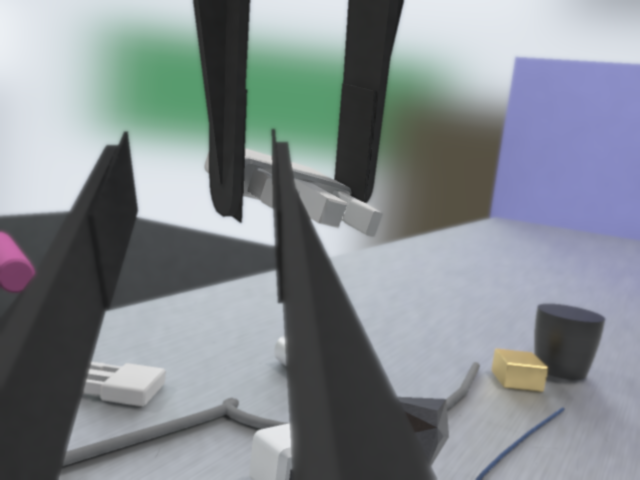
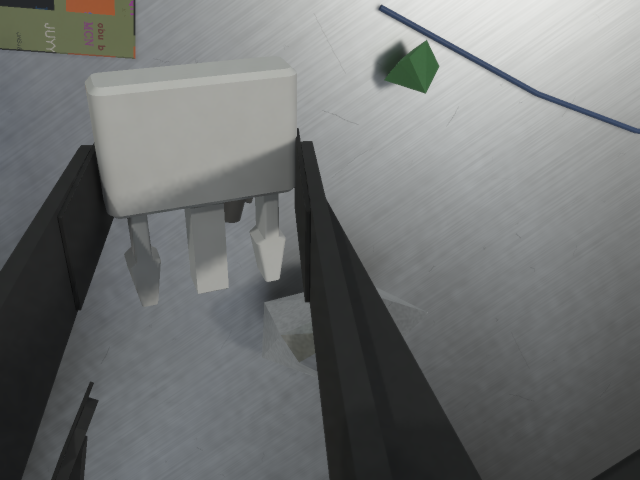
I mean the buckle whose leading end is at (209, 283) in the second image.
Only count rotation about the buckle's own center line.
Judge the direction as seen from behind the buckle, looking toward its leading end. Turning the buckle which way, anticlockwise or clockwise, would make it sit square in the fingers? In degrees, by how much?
clockwise, 17°
